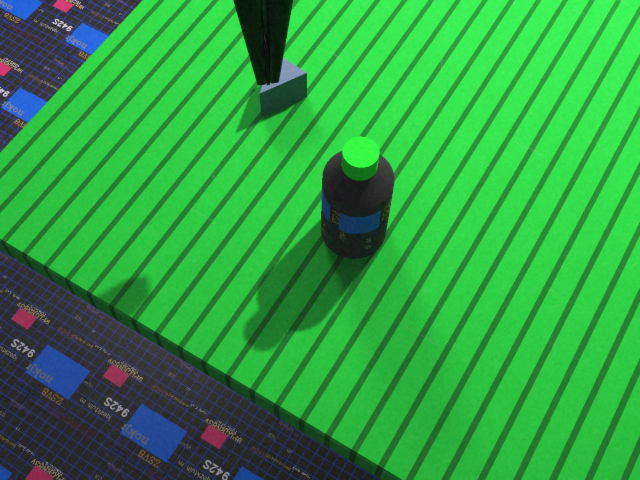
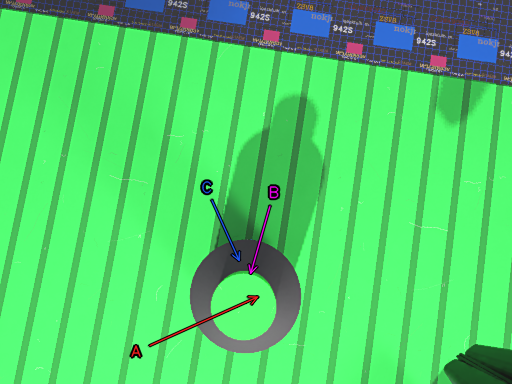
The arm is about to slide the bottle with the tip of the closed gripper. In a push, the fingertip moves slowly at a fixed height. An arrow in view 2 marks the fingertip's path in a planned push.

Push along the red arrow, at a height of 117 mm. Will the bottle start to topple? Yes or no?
Yes
